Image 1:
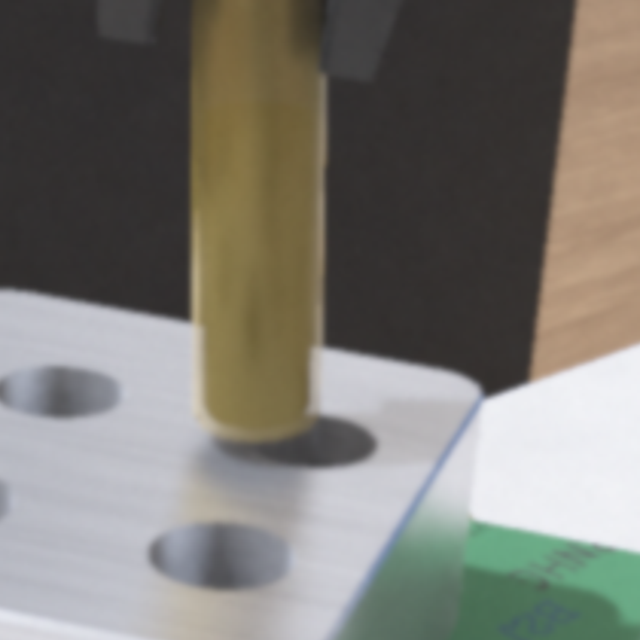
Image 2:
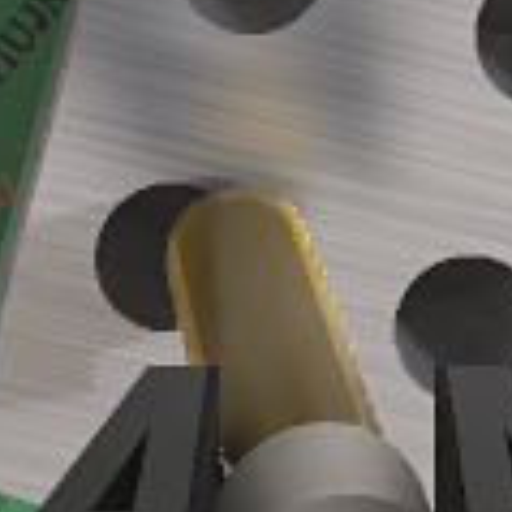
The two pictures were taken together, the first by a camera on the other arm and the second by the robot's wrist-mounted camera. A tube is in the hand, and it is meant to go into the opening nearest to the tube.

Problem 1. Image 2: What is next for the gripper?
Swing the tube's back end 4° left and 4° toward the camera, pivoting on its tip. Move the tube 5.2 mm left and 0.7 mm away from the camera. Then guide it straight in.
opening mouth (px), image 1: (312, 440)
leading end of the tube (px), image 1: (257, 420)
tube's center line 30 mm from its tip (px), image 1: (259, 96)
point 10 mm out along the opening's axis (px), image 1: (322, 338)
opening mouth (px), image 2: (171, 257)
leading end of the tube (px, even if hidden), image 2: (237, 251)
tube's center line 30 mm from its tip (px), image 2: (291, 433)
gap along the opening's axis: 2.0 mm
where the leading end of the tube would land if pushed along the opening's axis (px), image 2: (236, 242)
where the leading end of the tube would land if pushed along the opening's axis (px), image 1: (255, 441)
